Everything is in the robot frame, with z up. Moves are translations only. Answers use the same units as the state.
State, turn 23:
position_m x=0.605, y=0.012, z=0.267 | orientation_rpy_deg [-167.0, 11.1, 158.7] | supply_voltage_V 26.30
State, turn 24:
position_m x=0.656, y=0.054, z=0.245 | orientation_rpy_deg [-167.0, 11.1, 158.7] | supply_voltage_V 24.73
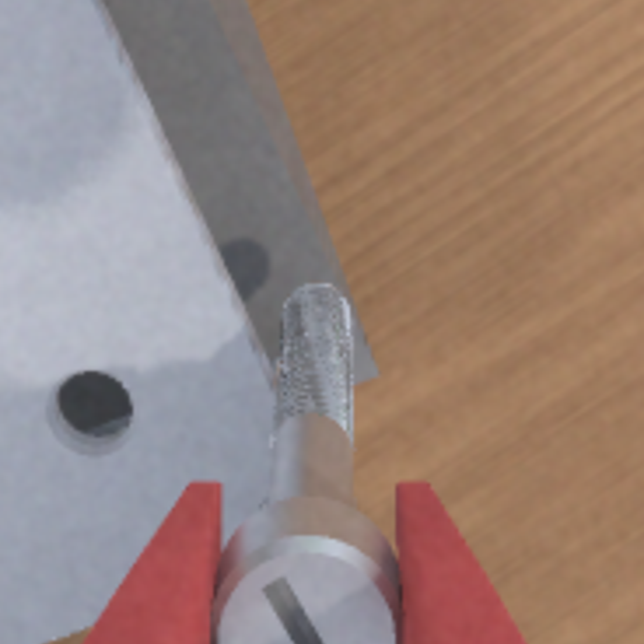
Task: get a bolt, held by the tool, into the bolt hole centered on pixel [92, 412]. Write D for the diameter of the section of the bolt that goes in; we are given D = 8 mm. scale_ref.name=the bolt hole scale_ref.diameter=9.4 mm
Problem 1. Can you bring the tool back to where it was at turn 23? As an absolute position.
x=0.605, y=0.012, z=0.267
